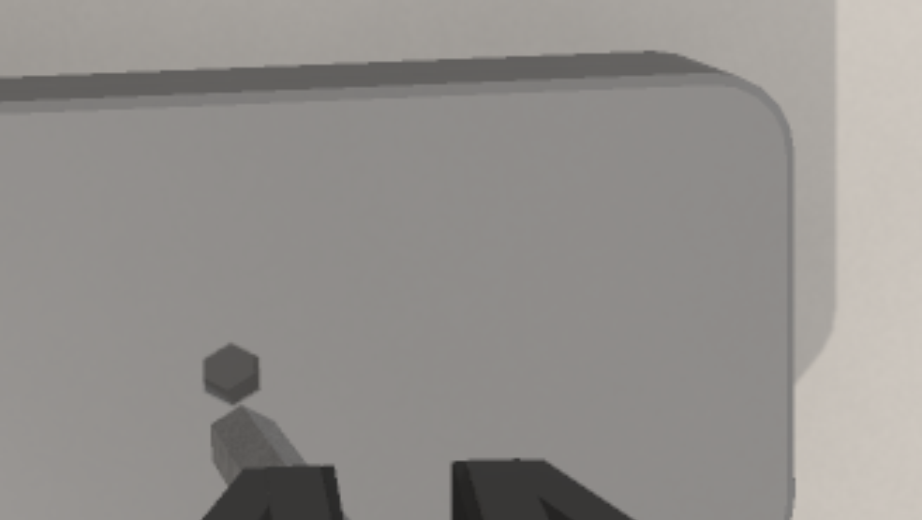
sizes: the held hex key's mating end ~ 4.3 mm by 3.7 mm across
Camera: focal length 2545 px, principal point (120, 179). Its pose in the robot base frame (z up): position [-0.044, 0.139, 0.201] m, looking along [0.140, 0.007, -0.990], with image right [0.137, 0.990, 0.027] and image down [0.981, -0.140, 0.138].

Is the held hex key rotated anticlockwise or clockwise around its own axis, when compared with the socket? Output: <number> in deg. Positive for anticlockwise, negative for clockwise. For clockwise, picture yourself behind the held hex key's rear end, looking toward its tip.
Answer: 0

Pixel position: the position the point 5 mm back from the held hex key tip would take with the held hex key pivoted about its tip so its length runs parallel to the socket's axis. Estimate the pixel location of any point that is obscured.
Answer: (248, 460)

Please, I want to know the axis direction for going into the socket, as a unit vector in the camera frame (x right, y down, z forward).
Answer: [-0.03, -0.14, 0.99]

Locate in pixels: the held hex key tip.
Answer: (242, 439)

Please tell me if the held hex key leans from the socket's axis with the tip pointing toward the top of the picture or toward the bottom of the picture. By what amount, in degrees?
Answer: 1° down

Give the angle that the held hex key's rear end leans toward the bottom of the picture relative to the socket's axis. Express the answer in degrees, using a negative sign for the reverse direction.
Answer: -1

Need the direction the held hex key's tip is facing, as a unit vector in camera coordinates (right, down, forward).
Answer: [-0.11, -0.12, 0.99]

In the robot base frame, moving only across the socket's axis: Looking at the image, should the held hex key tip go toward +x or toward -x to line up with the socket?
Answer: +x

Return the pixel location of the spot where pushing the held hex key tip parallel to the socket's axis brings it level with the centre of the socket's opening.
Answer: (204, 318)

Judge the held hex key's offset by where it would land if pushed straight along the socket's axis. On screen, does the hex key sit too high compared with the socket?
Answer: Yes

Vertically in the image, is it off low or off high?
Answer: High

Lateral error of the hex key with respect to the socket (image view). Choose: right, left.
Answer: Left

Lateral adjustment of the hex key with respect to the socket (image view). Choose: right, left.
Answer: Right

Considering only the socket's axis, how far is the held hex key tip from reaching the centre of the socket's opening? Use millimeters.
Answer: Unclear when looking along the axis: roughly 25 to 44 mm. A look from the side would help.

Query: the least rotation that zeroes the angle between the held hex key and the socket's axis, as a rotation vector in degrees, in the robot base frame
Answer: [5, 0, 0]

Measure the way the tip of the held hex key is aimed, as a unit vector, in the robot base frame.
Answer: [0.00, -0.08, -1.00]

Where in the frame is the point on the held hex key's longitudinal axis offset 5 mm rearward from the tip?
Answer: (255, 459)

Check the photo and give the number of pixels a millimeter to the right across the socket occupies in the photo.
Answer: 13.7

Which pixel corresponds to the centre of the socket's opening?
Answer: (231, 374)

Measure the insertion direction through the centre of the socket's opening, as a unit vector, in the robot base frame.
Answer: [0.00, 0.00, -1.00]

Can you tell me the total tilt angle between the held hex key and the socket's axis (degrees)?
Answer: 5
